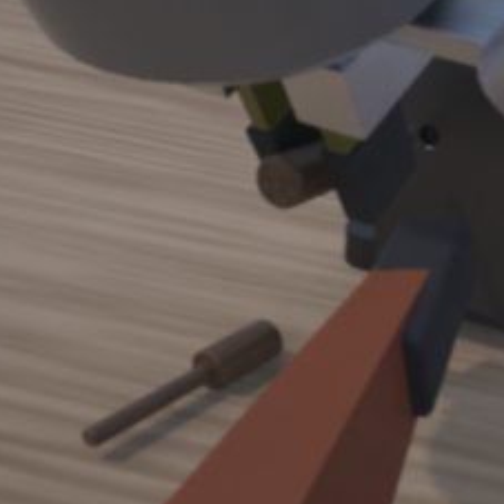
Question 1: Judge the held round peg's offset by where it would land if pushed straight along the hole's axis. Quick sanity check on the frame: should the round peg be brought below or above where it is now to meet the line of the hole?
Below
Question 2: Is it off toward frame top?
Yes
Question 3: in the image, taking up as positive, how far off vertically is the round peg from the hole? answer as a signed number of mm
+2.2 mm
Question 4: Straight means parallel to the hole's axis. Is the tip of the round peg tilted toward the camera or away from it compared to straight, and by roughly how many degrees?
Away from the camera, 3°
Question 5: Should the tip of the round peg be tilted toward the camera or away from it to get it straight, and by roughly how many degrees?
Toward the camera, 3°
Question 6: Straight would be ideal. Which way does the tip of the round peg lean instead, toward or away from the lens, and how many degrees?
Away from the lens, 3°
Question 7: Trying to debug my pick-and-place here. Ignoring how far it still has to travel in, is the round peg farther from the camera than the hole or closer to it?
Farther
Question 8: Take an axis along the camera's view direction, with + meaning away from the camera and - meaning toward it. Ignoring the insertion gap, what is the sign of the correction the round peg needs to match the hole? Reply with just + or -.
-
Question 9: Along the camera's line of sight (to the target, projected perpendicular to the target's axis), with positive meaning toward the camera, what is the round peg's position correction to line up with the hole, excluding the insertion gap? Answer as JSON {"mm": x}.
{"mm": 1.1}
